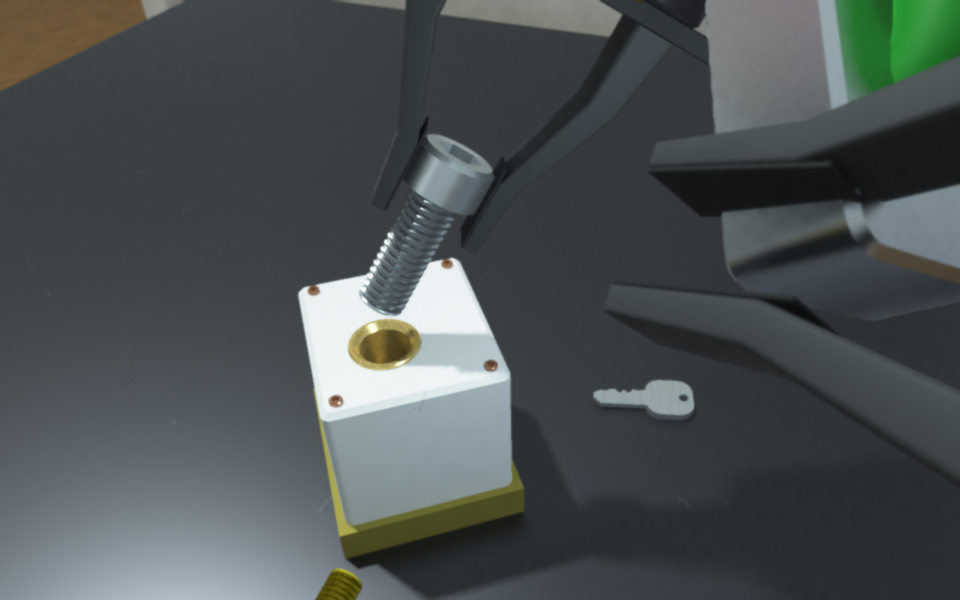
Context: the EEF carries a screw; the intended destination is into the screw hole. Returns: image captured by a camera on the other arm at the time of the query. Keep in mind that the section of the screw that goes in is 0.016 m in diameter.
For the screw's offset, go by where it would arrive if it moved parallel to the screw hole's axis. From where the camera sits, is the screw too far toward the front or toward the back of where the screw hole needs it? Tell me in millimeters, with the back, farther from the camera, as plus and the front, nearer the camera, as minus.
+2 mm

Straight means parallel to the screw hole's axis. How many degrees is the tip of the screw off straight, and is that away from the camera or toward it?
8°, toward the camera

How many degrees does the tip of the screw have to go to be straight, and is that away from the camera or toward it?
8°, away from the camera

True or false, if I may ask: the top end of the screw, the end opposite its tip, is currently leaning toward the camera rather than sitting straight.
False

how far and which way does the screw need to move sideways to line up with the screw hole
1 mm left

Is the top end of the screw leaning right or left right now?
Right
